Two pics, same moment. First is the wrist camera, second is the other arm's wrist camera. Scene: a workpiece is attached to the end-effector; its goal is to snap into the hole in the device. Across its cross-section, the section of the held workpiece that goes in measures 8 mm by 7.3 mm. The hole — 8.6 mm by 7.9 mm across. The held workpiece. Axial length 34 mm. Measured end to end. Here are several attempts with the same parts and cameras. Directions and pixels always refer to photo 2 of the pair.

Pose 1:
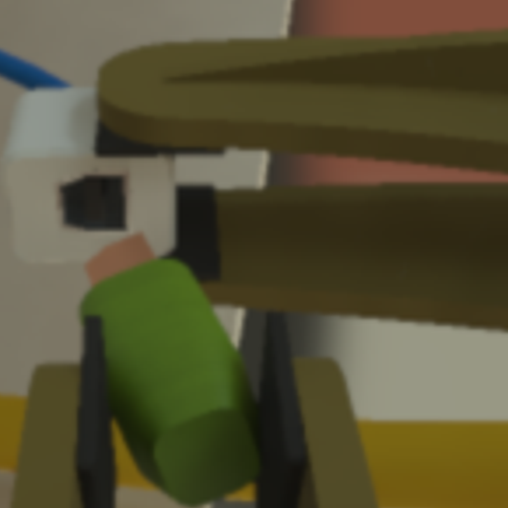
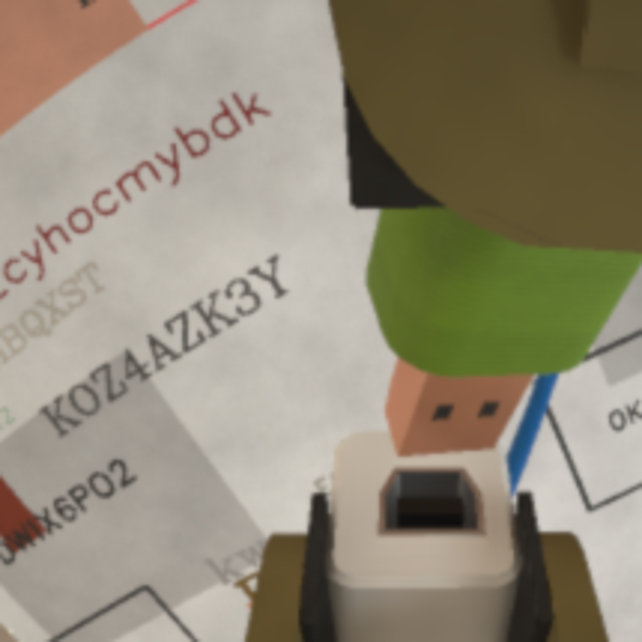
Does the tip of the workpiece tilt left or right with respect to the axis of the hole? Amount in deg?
Left, 12.7 deg
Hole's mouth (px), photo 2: [430, 499]

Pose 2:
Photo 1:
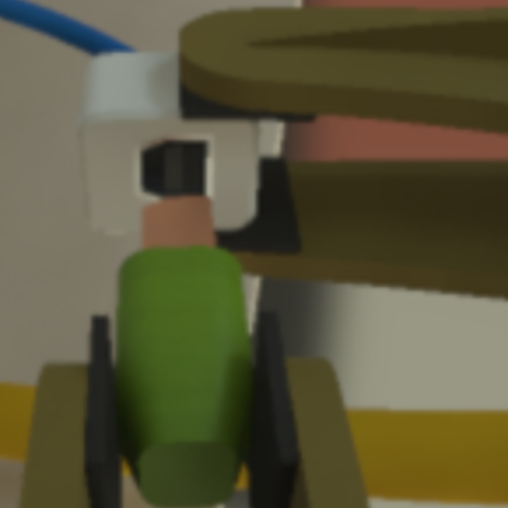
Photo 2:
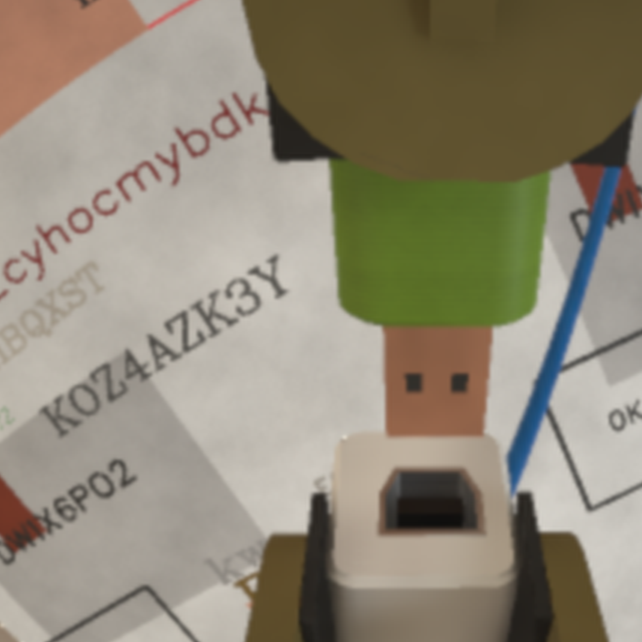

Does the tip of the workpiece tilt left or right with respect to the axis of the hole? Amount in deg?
0.0 deg
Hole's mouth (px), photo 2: [430, 499]

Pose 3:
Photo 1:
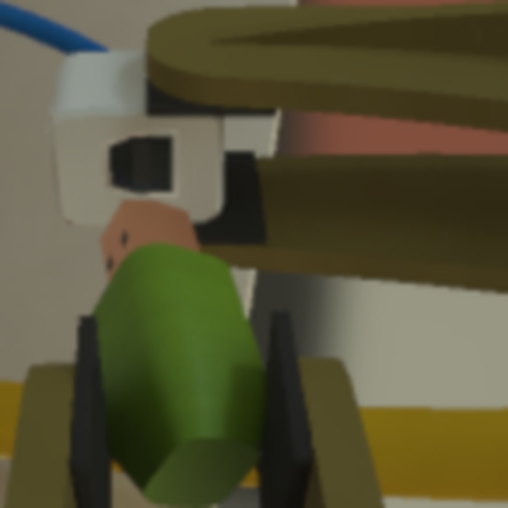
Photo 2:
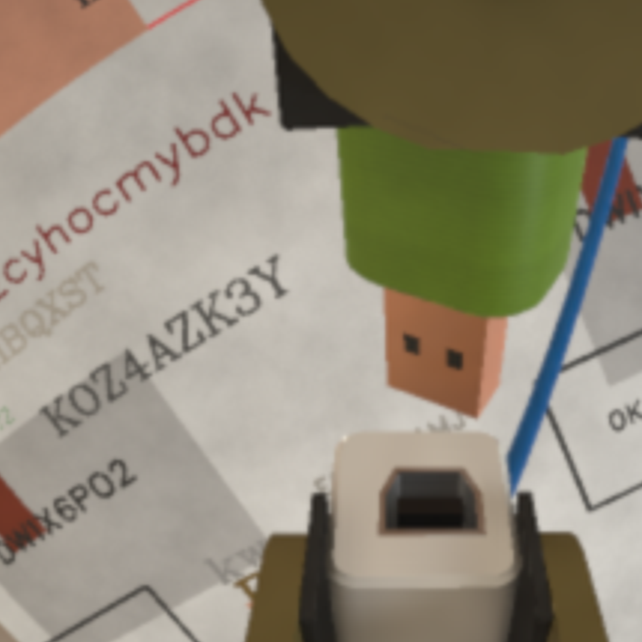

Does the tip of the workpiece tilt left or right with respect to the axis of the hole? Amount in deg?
Left, 0.6 deg
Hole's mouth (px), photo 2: [430, 499]

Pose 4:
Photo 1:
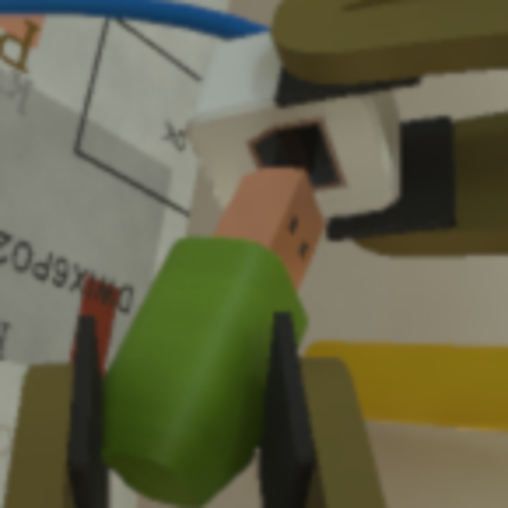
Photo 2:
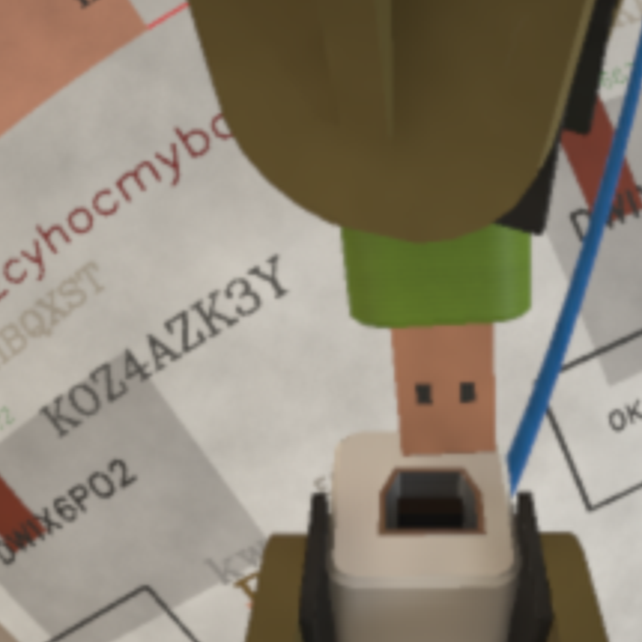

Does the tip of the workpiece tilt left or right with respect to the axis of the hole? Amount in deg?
Right, 4.9 deg
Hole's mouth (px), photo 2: [430, 499]
